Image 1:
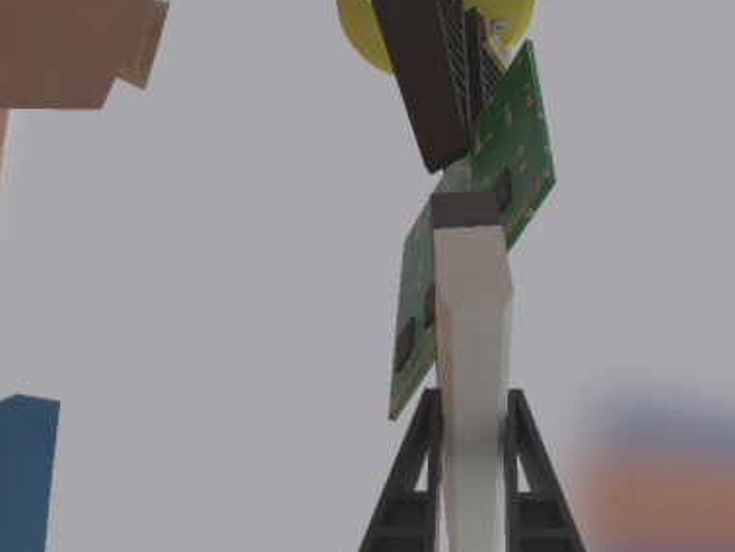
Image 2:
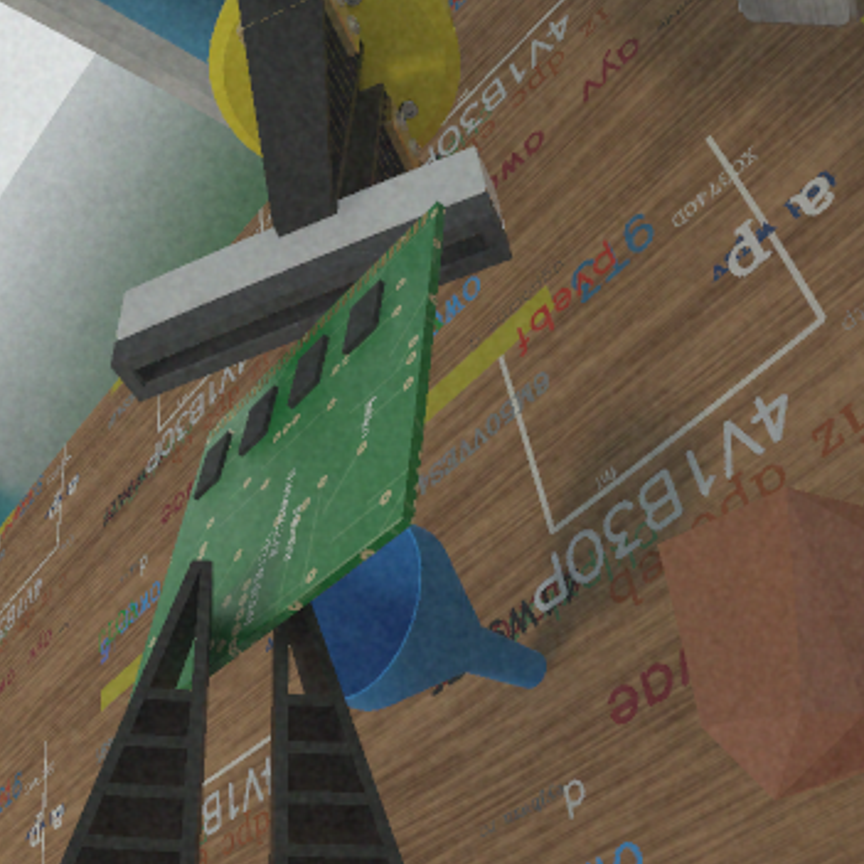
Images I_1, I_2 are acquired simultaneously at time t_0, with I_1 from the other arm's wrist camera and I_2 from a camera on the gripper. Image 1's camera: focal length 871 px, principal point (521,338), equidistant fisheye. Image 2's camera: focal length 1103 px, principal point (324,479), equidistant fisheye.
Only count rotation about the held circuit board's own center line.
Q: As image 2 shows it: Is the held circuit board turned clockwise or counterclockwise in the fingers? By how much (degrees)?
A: 32° clockwise
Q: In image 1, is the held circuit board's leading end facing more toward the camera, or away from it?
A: Toward
